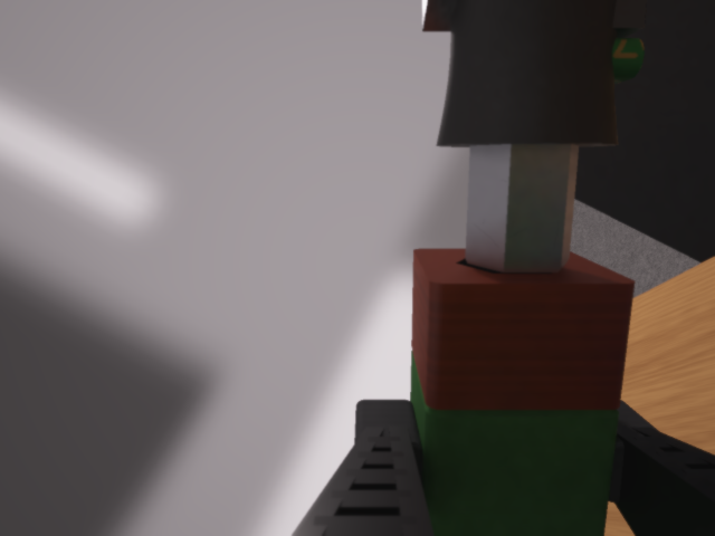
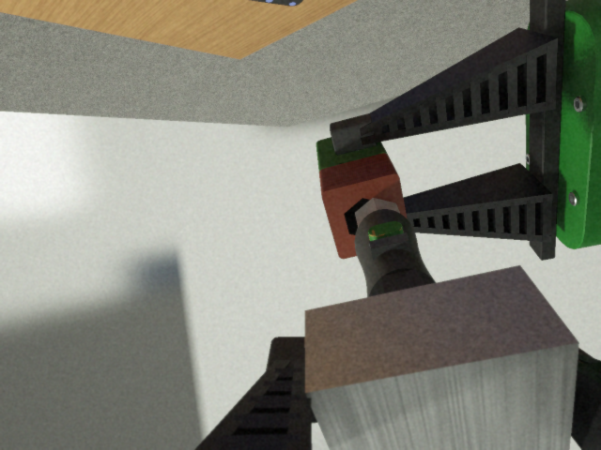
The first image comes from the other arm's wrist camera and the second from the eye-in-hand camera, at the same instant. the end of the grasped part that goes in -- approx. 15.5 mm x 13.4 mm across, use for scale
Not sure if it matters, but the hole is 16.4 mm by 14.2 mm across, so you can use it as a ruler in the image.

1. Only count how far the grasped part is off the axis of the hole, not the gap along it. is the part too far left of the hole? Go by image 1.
no
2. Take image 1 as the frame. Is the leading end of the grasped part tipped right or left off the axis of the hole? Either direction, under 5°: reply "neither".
neither
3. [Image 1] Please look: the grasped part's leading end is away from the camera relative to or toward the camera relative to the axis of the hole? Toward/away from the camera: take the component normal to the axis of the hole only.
Toward
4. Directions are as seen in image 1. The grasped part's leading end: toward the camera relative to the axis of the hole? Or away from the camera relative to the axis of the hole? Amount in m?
Toward, 0.0029 m
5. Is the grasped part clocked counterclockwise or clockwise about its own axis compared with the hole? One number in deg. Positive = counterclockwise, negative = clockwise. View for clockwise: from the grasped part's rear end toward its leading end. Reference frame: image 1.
0
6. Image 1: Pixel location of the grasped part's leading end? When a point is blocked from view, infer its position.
(516, 263)
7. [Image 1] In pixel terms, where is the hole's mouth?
(508, 263)
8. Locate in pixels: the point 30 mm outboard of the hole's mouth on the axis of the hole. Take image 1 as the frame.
(521, 58)
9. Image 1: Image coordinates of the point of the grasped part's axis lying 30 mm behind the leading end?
(530, 48)
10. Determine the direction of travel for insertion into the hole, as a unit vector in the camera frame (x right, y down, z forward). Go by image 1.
[0.00, 0.98, 0.21]
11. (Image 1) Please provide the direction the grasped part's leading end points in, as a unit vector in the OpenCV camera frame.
[0.00, 0.98, 0.20]
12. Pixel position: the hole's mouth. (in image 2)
(367, 219)
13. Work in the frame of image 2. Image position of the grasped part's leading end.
(377, 216)
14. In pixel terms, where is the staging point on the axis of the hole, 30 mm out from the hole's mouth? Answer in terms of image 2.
(383, 274)
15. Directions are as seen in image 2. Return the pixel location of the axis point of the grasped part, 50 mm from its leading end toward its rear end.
(411, 328)
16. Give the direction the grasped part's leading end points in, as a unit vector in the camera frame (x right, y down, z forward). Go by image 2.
[-0.01, -0.51, 0.86]
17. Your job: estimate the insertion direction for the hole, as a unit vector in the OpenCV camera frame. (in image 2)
[-0.02, -0.51, 0.86]
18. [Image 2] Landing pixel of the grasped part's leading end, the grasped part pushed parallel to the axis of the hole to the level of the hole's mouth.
(376, 215)
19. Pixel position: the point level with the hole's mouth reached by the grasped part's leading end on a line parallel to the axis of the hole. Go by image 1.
(516, 267)
